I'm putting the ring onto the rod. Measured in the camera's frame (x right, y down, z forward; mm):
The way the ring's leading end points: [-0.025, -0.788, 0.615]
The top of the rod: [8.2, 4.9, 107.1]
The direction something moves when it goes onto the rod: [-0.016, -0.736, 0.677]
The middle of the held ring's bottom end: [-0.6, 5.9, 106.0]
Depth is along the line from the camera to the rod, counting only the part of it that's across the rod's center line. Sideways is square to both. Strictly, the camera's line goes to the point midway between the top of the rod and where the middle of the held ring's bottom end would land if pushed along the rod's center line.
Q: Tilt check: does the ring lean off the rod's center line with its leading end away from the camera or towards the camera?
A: towards
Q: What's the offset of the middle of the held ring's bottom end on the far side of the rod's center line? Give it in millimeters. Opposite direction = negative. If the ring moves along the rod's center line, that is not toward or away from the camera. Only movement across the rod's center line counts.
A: -0.7
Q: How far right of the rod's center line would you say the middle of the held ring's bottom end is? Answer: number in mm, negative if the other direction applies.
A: -8.8
